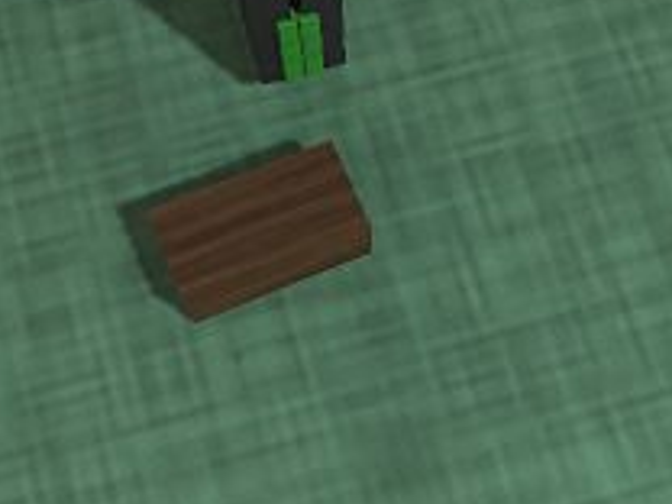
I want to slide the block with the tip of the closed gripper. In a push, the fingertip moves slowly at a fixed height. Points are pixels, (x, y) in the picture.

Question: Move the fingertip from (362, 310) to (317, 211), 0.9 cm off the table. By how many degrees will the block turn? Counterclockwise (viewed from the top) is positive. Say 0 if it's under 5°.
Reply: 39
